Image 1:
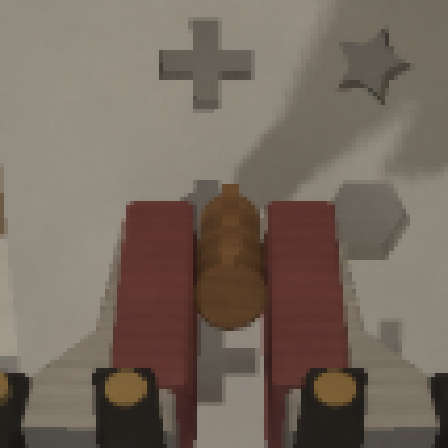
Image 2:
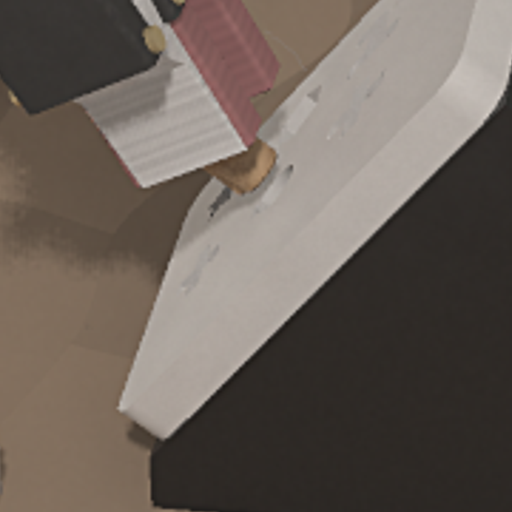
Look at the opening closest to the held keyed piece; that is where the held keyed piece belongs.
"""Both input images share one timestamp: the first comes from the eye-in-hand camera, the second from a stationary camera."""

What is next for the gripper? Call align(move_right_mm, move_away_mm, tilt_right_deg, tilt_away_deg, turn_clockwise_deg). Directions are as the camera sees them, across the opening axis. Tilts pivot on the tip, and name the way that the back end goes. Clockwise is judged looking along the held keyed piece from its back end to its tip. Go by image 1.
align(-3.4, 1.1, 0, 0, 0)

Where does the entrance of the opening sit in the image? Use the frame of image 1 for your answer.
(207, 221)

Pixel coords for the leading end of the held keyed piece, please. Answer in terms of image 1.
(230, 221)

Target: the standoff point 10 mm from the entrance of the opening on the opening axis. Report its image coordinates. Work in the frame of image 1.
(205, 245)

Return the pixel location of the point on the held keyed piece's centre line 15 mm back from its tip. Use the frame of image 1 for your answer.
(230, 260)

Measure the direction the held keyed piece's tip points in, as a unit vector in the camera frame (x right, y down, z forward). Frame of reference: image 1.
[0.00, -0.37, 0.93]

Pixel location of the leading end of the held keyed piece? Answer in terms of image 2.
(263, 173)

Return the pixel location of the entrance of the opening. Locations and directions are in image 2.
(275, 189)

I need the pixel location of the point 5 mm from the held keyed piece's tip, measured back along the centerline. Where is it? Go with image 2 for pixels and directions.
(241, 157)

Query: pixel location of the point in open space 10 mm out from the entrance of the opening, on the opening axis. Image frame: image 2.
(230, 157)

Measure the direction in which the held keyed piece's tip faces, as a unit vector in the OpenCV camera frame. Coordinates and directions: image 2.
[0.79, 0.55, 0.25]

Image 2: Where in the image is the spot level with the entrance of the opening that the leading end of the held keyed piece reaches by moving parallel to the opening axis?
(275, 182)

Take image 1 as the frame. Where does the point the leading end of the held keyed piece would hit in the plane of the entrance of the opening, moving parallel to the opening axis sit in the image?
(230, 215)

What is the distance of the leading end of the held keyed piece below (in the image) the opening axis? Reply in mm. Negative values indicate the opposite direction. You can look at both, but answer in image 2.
-1.1
